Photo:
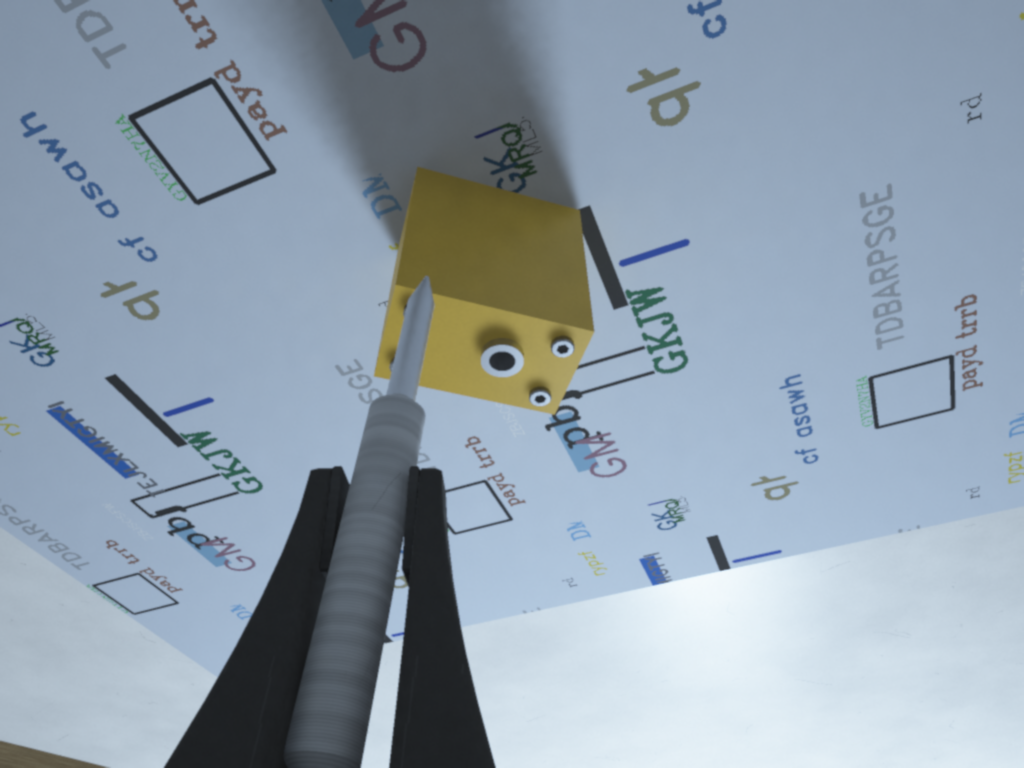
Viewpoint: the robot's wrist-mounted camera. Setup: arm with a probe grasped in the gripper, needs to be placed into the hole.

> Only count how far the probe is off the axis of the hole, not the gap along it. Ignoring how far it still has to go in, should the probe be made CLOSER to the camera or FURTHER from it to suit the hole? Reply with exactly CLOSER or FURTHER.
FURTHER

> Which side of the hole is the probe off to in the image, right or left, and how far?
Left, 16.3 mm

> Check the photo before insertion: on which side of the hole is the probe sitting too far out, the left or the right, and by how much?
The left, 16.3 mm

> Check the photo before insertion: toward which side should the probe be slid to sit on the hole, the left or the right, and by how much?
The right, 16.3 mm

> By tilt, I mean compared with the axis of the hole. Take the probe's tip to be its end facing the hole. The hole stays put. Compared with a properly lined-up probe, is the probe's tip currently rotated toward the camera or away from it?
The tip is rotated 6° toward the camera.

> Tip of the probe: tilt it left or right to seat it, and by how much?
Left by 4°
